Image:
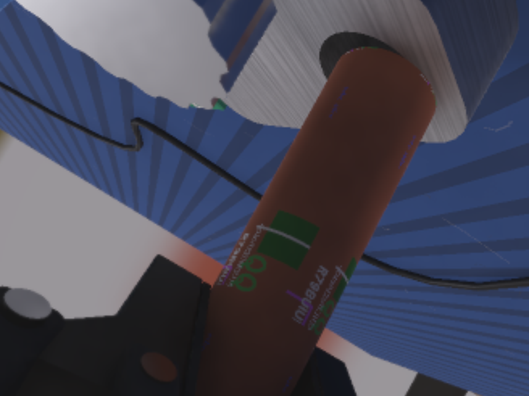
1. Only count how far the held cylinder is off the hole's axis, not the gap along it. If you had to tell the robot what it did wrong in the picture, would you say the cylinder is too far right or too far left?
I'd say it's too far right.

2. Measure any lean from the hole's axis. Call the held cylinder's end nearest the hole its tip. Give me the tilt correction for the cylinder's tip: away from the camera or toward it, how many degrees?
Toward the camera, 4°

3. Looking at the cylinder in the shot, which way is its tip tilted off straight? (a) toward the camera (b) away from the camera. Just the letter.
b

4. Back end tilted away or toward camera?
toward

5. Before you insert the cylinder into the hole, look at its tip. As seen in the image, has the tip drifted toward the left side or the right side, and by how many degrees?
The left side, 2 degrees

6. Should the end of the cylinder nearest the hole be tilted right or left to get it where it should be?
right

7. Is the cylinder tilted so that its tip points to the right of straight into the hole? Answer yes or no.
no
